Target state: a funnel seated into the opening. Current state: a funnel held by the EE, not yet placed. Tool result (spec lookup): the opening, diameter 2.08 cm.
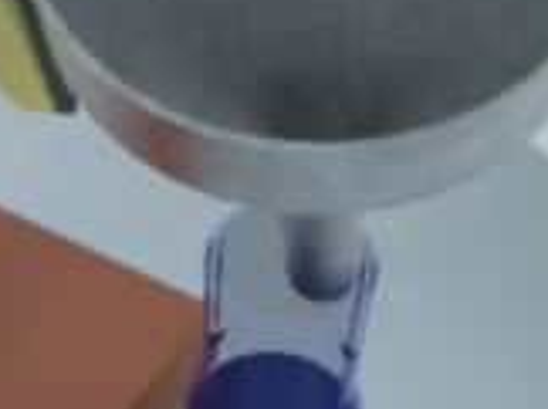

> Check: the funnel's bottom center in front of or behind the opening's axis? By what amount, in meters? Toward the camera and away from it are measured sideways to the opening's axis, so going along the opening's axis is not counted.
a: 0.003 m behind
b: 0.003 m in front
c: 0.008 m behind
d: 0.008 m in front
b

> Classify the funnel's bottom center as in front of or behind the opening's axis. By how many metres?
0.003 m in front

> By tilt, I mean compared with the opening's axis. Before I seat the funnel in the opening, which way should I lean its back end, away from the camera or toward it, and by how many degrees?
Away from the camera, by 15 degrees.

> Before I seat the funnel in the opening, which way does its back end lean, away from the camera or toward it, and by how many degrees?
Toward the camera, by 15 degrees.

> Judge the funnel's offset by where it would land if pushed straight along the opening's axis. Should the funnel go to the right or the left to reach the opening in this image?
The left

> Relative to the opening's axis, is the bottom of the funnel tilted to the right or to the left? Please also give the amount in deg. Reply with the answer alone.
4 degrees right
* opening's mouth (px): (292, 259)
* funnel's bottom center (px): (322, 270)
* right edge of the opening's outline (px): (366, 268)
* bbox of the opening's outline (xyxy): [217, 204, 366, 317]
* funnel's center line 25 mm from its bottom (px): (322, 179)
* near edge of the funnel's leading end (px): (318, 302)
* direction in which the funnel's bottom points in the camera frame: [0.00, 0.37, 0.93]
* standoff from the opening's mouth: 0.001 m
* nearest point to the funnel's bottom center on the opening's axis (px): (293, 252)
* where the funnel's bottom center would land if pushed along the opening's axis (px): (321, 277)
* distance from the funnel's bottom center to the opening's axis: 0.005 m
